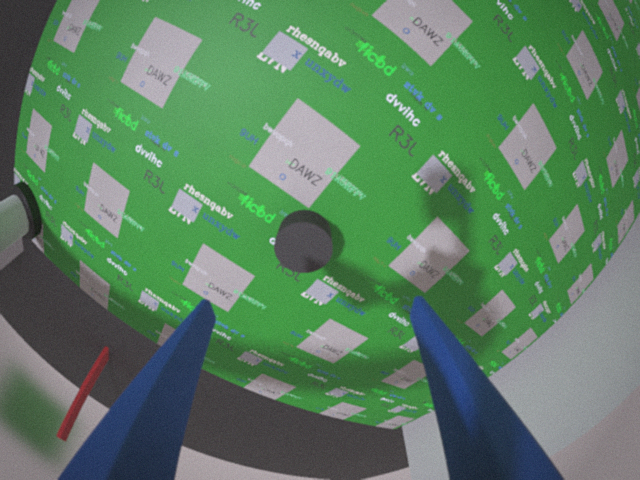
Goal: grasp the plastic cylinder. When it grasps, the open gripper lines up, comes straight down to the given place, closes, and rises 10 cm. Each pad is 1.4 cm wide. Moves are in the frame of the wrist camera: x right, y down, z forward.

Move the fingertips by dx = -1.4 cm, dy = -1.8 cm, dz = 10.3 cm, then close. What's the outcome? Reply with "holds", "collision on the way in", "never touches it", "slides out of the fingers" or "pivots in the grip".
holds

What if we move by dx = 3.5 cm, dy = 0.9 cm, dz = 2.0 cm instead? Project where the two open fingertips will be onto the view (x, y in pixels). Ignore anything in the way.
[291, 317] and [454, 307]

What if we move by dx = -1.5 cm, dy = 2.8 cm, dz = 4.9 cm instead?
[224, 328] and [362, 329]

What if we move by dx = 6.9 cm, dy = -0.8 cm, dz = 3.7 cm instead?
[351, 282] and [484, 273]

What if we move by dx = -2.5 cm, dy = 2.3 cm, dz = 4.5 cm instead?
[208, 322] and [347, 324]
